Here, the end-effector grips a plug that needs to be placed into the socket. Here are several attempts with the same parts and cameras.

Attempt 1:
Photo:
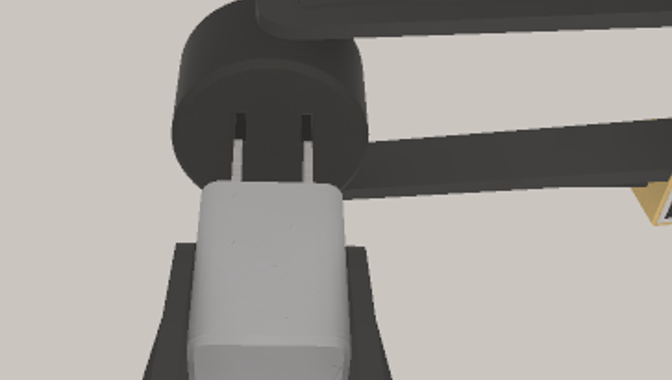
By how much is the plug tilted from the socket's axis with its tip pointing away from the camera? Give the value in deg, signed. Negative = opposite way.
0

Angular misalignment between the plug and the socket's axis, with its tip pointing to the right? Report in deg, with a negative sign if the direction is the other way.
0

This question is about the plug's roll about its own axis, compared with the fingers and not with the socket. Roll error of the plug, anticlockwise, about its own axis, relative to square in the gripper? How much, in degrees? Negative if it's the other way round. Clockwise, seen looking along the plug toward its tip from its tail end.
0

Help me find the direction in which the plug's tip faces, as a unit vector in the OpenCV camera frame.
[-0.04, -0.72, 0.69]

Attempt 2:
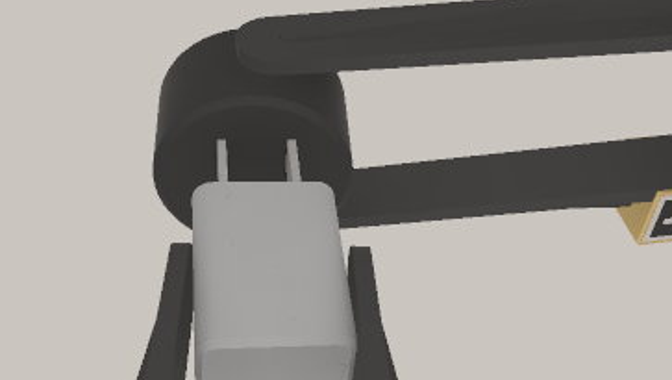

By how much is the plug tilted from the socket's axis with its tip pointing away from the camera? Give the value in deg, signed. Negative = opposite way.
0

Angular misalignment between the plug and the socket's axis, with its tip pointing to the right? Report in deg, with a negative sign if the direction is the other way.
-3

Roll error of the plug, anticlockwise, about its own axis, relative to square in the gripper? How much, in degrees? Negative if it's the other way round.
-2

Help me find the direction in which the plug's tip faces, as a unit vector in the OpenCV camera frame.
[-0.11, -0.73, 0.67]

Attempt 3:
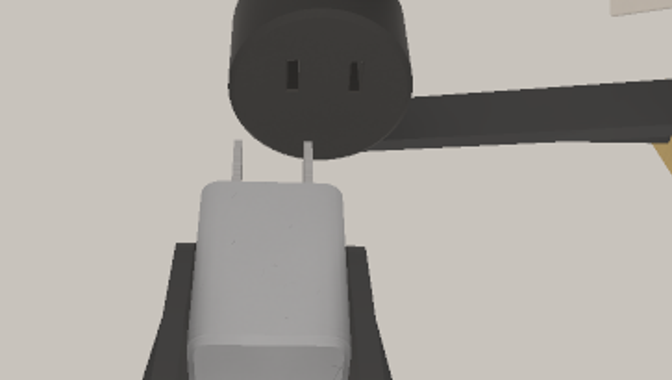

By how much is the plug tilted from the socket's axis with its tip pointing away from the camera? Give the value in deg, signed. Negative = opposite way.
0

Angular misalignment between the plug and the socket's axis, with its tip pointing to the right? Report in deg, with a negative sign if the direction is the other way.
0

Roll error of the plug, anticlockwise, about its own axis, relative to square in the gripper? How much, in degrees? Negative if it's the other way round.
0

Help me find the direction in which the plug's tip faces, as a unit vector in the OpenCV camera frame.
[-0.04, -0.72, 0.69]

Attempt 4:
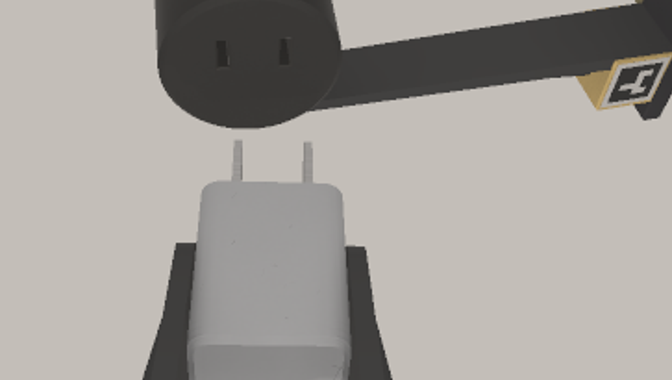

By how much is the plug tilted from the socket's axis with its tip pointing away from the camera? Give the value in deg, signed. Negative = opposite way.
+9

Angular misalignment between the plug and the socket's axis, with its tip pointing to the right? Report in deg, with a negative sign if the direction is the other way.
+6

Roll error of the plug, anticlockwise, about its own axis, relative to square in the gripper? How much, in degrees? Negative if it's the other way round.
0

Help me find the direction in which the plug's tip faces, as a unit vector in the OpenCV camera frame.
[-0.04, -0.72, 0.69]
